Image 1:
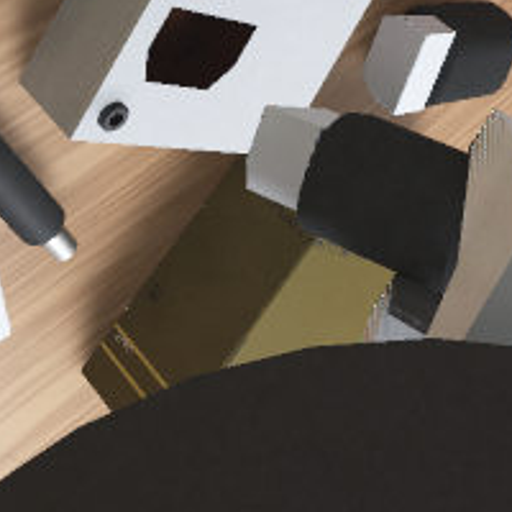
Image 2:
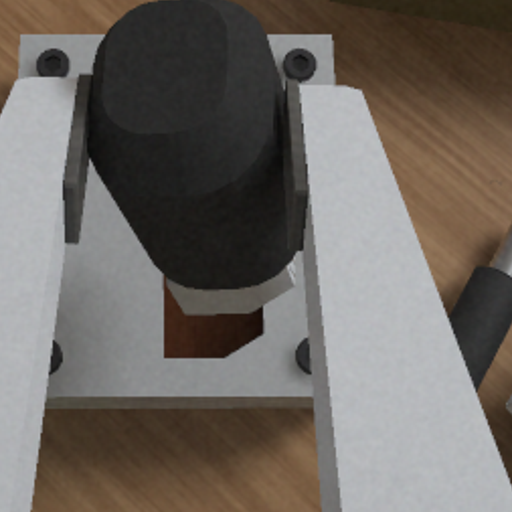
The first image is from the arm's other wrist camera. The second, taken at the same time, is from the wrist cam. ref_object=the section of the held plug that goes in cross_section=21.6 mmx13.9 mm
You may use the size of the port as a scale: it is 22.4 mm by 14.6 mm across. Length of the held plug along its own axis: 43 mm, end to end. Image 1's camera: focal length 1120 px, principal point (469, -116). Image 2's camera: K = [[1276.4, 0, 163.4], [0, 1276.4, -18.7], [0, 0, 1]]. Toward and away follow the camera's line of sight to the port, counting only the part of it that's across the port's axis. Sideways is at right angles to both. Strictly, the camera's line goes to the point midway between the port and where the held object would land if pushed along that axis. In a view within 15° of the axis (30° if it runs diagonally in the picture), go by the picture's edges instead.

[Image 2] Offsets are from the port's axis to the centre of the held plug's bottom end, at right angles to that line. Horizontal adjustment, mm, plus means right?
-3 mm
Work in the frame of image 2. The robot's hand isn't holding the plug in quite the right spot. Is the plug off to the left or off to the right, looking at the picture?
It's off to the right.
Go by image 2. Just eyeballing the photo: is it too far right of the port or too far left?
It's too far right.
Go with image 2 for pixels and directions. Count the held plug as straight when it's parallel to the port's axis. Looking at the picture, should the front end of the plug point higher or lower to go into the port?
higher
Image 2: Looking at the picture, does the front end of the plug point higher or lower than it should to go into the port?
lower
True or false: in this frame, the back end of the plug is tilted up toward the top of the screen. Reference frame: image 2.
True
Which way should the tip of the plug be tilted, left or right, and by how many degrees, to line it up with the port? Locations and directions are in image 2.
Left, 13.7 degrees
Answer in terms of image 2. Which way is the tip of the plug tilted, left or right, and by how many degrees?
Right, 13.7 degrees
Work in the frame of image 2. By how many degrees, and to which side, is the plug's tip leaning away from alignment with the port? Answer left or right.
13.7 degrees, right
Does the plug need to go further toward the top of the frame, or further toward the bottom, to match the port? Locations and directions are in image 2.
Further toward the bottom
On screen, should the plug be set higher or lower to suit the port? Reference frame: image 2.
lower
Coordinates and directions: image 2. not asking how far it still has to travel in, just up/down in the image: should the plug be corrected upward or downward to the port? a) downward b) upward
a
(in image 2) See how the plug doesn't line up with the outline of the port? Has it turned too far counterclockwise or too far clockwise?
clockwise
